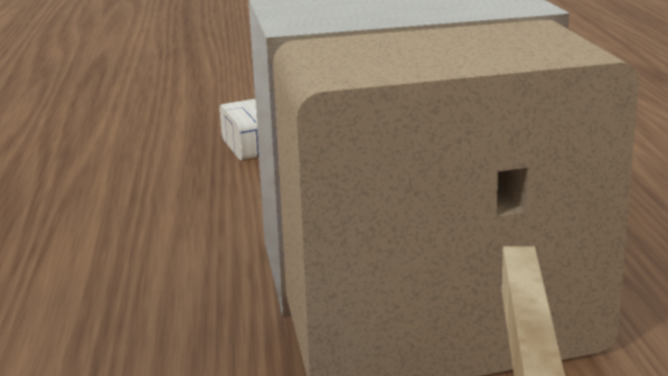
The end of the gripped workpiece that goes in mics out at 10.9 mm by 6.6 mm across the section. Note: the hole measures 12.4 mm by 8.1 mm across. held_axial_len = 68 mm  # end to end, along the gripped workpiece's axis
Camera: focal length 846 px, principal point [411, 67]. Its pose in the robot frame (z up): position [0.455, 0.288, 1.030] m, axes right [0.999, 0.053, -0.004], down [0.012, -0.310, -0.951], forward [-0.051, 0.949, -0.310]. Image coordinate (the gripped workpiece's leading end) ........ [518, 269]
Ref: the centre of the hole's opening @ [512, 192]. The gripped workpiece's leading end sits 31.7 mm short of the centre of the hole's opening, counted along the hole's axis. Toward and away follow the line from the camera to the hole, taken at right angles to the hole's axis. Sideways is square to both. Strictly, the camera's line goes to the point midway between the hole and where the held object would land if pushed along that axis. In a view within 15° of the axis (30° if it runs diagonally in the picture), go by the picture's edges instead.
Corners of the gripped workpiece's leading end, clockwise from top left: [503, 246], [534, 246], [532, 292], [501, 291]
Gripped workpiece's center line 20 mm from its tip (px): [528, 325]
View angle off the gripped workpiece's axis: 31.5°
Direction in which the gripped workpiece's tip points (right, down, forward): [0.02, -0.30, 0.95]
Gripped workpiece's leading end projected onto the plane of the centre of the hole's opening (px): [467, 203]
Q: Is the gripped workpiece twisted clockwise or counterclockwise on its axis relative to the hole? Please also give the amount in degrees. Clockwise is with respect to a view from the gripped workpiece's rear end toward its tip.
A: 0.0°
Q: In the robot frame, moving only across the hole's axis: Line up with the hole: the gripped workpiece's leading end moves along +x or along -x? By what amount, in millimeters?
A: 11 mm +x
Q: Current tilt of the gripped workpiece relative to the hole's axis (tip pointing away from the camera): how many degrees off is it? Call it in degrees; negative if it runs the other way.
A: 10.7
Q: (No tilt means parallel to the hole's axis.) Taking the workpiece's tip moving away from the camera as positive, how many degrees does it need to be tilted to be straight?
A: -10.7°
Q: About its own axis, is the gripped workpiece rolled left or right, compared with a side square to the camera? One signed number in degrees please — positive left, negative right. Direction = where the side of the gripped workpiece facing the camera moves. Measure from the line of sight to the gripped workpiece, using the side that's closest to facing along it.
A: -11.2
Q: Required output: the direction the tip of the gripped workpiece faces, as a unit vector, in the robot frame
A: [-0.03, 1.00, -0.01]
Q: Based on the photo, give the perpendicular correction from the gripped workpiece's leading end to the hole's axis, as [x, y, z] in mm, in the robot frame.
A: [11.0, 3.8, 1.3]
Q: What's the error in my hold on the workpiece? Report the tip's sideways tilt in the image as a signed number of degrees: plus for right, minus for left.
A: 13.4°
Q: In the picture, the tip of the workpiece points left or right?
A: right
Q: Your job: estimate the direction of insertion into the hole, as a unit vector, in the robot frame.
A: [-0.33, 0.95, 0.00]
